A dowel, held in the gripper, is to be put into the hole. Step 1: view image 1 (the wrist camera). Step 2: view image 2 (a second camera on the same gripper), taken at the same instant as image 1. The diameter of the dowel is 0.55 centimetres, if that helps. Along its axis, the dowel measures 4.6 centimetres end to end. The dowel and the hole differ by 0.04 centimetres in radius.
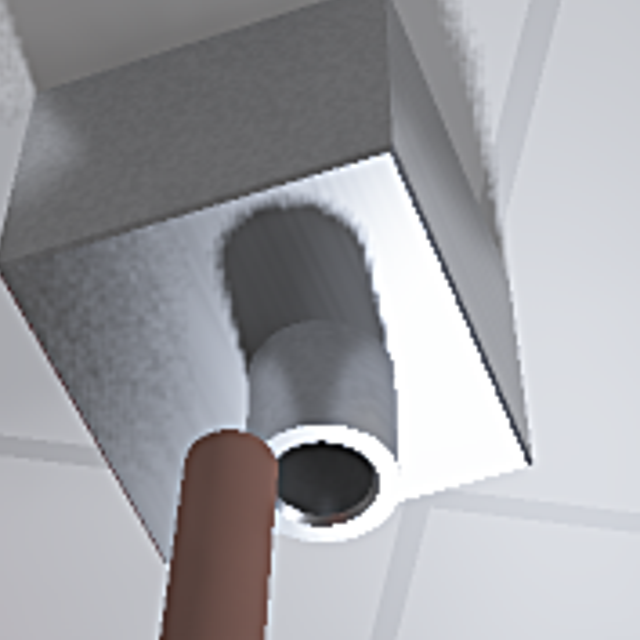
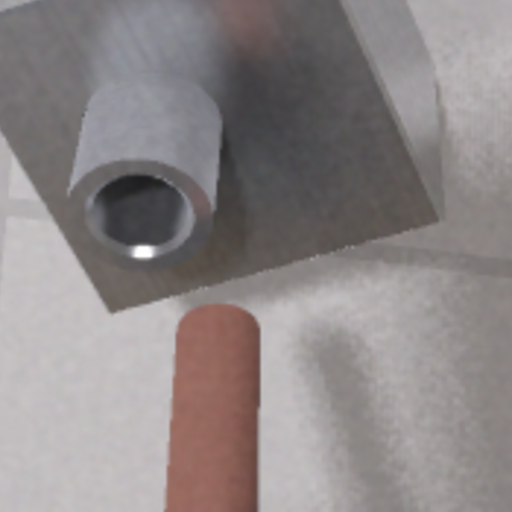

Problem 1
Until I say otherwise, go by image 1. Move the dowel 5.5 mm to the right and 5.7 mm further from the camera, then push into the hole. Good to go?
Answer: No. Tilt the dowel's rear end 4 degrees further from the camera, pivoting on its tip. Then make that move, and slide it straight in.
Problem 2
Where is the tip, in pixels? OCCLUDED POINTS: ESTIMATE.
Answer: (231, 467)
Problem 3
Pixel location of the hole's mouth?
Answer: (322, 484)
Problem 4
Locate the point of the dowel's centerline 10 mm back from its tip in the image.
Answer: (217, 599)
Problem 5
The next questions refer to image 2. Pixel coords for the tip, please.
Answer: (218, 331)
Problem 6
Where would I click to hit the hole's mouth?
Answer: (139, 216)
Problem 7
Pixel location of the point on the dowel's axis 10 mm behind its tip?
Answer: (213, 466)
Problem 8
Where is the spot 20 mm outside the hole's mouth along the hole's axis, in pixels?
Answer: (101, 468)
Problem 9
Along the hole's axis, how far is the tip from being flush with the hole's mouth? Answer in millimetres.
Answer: 4.4 mm
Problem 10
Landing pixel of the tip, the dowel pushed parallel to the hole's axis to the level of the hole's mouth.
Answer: (222, 282)
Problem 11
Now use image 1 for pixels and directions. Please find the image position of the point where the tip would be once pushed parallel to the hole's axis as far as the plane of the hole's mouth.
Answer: (234, 412)
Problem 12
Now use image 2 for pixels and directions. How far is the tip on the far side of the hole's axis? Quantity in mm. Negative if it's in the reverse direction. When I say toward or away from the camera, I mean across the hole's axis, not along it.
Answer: 5.2
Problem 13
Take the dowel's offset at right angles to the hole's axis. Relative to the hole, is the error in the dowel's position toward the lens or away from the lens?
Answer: Away from the lens
